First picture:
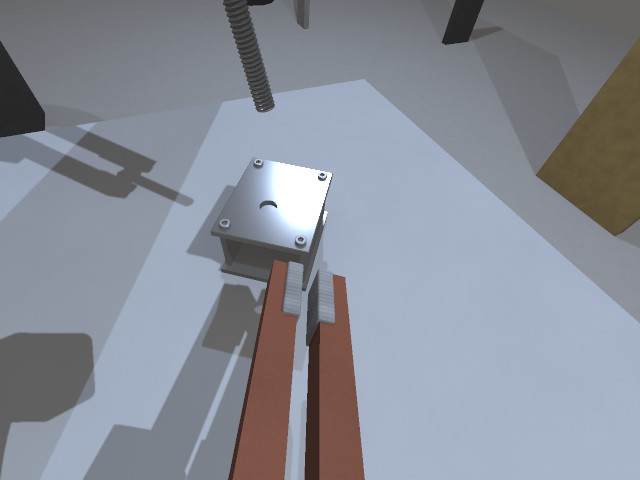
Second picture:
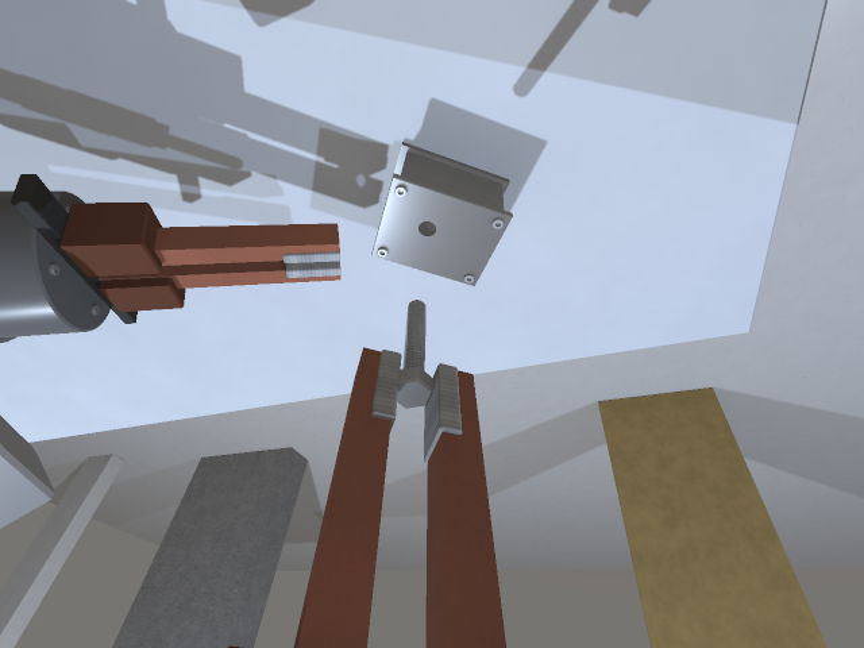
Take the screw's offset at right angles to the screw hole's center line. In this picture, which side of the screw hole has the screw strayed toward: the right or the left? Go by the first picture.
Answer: It has strayed toward the right.
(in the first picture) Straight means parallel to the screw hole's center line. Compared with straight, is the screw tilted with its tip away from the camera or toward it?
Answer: It's tilted with its tip toward the camera.
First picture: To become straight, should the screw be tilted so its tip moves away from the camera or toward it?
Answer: It should be tilted so its tip moves away from the camera.
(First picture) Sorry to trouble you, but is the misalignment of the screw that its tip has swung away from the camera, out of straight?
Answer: No
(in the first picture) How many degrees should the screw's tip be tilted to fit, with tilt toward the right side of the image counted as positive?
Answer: -13°
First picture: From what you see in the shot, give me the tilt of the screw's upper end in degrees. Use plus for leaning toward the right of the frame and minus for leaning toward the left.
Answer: -13°
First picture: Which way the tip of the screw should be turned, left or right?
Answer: It should be turned to the left.
